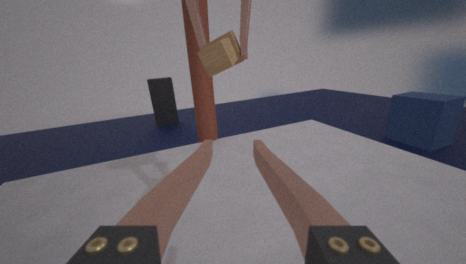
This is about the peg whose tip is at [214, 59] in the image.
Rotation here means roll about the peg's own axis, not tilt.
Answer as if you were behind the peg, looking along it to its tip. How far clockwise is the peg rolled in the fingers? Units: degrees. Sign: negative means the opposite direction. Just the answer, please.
14

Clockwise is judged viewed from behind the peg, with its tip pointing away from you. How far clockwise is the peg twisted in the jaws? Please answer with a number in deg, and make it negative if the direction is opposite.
14

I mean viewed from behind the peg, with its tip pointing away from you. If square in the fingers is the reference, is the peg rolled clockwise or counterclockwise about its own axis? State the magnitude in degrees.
14° clockwise

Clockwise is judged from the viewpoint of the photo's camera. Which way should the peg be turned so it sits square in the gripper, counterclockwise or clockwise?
Clockwise
